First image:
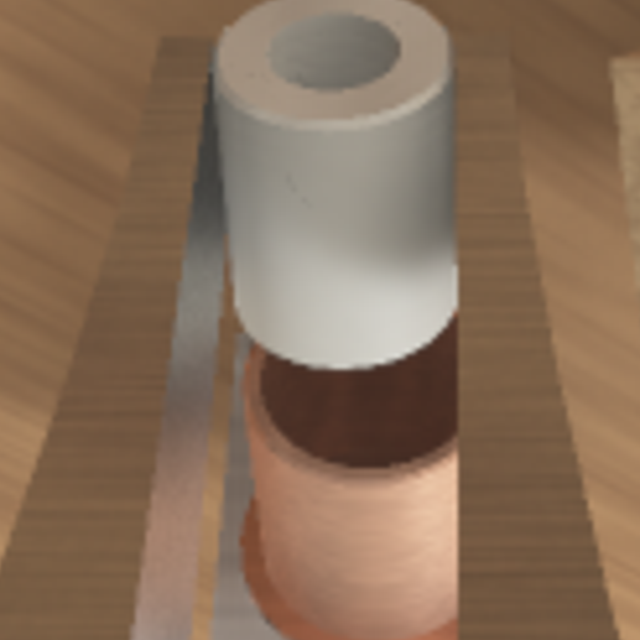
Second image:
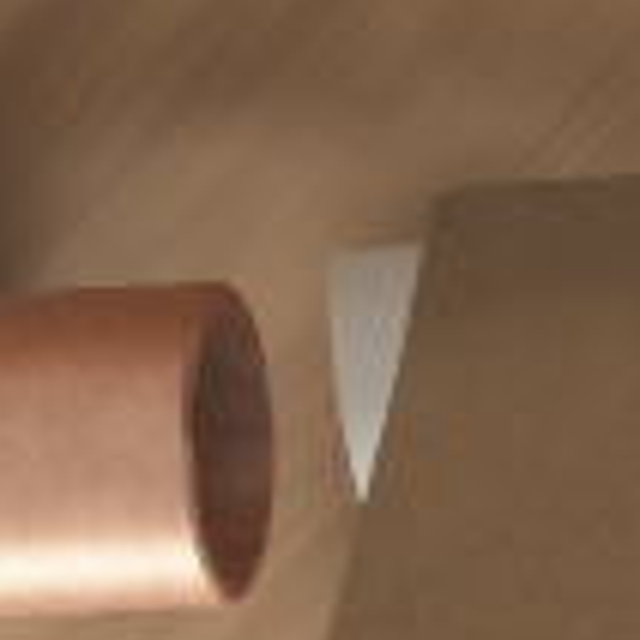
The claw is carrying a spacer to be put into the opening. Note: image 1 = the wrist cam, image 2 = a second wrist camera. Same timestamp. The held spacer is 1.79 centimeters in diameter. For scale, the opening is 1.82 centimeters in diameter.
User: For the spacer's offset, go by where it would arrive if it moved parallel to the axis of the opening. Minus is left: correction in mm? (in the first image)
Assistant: 1.5 mm

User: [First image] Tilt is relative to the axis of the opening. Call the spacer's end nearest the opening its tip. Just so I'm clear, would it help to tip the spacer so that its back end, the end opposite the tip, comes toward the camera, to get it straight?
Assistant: Yes

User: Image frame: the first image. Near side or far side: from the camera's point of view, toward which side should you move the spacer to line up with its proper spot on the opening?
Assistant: Near side
